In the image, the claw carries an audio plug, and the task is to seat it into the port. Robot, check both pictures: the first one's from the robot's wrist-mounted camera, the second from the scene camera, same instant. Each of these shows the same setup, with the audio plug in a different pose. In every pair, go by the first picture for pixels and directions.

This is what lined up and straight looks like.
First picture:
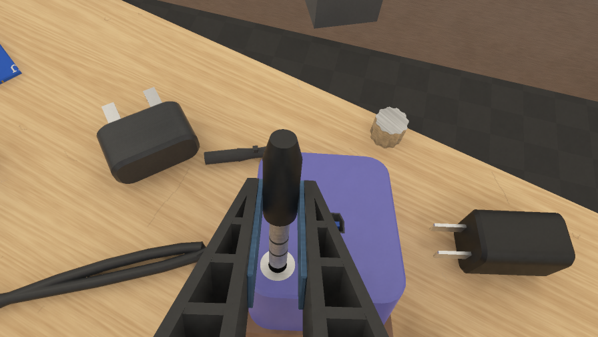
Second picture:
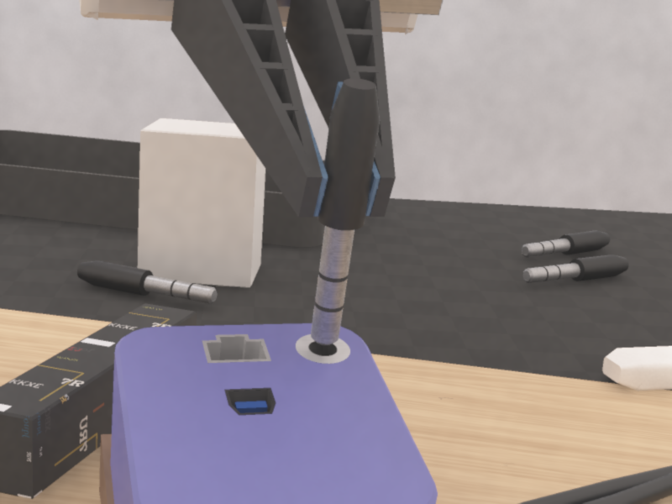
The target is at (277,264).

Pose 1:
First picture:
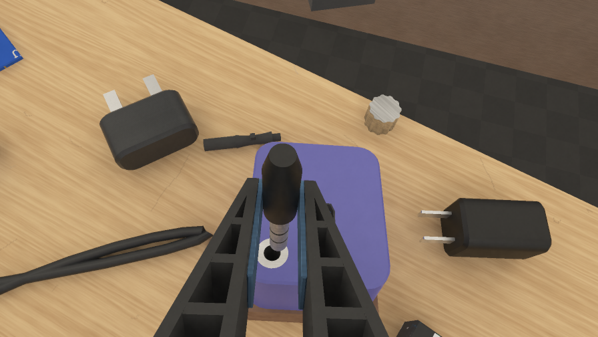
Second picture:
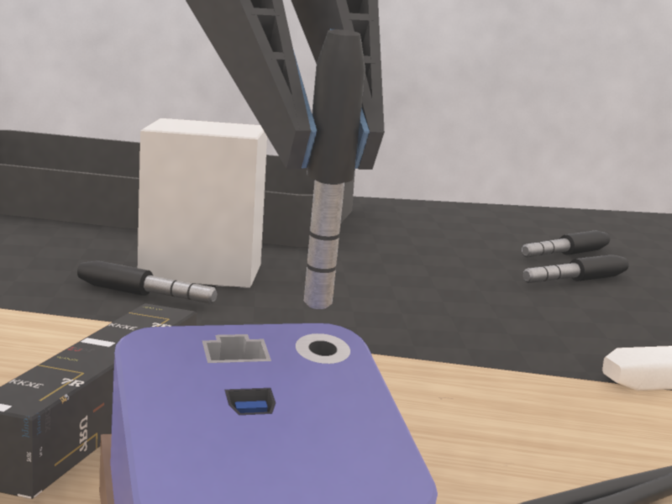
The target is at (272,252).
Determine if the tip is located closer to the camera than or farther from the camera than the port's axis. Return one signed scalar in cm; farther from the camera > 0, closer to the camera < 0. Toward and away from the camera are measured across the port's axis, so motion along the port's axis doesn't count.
-0.1
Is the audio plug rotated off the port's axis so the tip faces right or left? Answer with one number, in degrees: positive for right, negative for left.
0

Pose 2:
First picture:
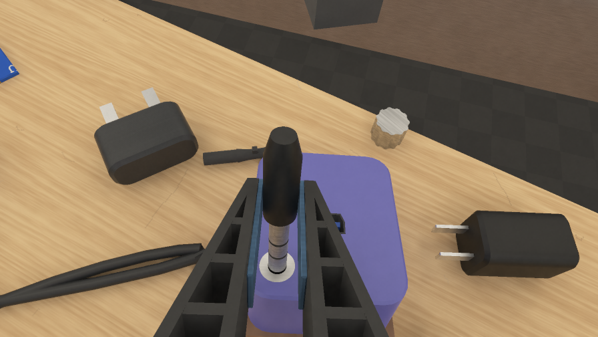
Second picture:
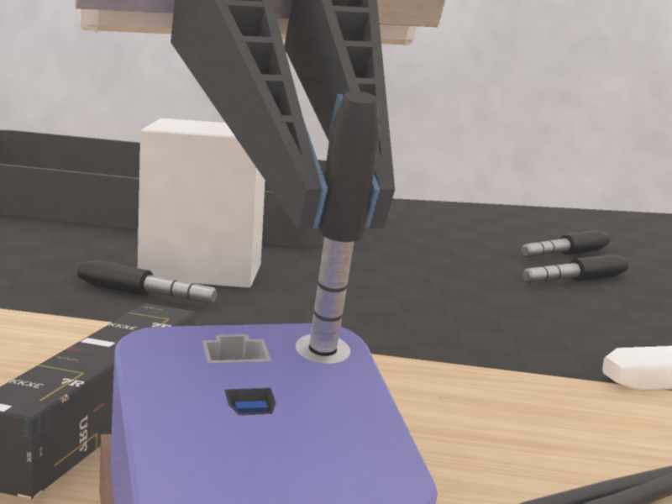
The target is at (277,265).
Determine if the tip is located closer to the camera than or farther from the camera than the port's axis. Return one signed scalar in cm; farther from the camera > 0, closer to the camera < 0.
0.0
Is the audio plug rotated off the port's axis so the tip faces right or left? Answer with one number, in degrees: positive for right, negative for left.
0

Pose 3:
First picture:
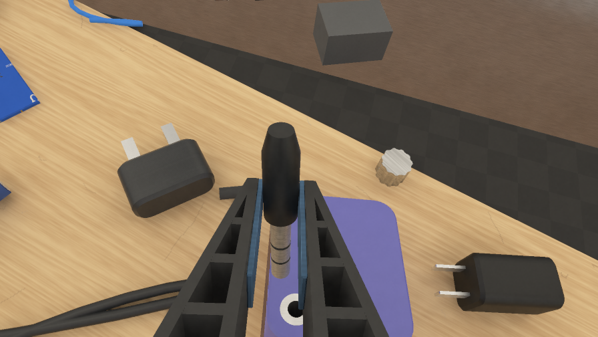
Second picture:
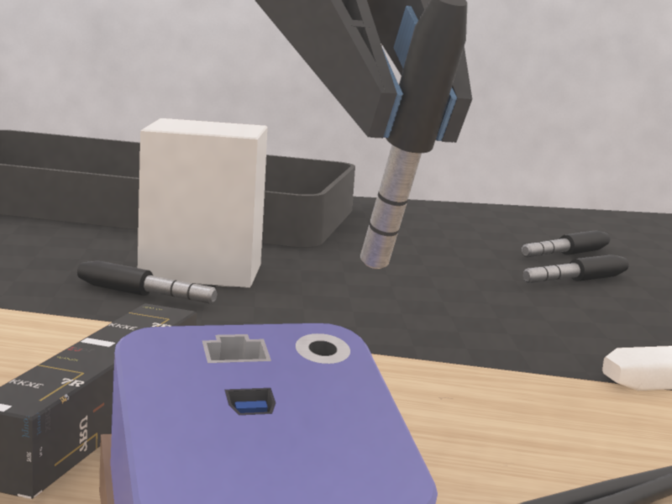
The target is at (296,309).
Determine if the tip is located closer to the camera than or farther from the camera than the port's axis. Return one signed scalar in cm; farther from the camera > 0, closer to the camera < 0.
0.2
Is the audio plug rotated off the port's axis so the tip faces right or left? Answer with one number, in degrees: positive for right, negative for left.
5
